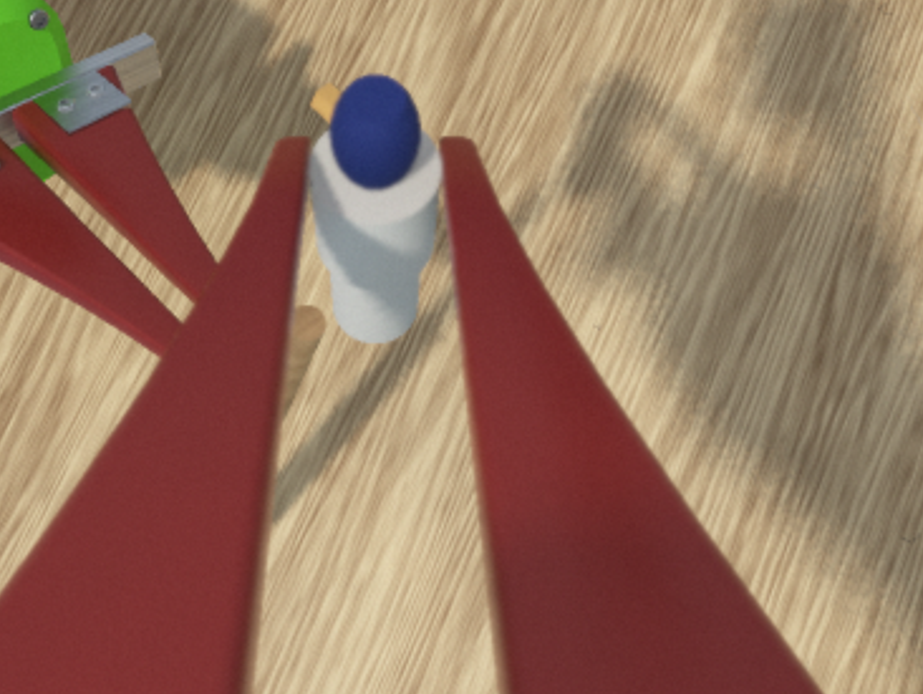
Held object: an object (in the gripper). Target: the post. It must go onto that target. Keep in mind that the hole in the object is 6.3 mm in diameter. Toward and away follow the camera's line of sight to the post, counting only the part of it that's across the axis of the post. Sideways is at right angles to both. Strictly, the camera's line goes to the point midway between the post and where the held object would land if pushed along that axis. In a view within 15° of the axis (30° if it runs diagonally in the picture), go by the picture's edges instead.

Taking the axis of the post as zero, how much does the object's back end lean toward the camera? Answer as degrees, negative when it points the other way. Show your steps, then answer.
Leading end at [375, 304]
50 mm back along its center line: [375, 106]
If it were straight, that would be at [478, 109]
The difference has a component of 33.5 px toward the camera
At about 6.95 px/mm, that's 33.5 / 6.95 = 4.8 mm
Its back end leans asin(4.8 / 50) = 6° that way, so its leading end points away from the camera
=> 6

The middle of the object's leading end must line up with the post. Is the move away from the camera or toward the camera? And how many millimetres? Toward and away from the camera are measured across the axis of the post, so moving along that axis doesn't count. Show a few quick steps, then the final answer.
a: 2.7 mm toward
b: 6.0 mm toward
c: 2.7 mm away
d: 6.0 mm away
Leading end at [375, 304], post at [307, 322]
Gap along the axis ≈ 3.1 mm
Pushed straight on, it lands at [370, 313]
Its miss has a component of 35.3 px away from the camera
Scale that way ≈ 5.88 px/mm
Offset = 35.3 / 5.88 = 6.0 mm
=> b

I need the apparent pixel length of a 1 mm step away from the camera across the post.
6.0
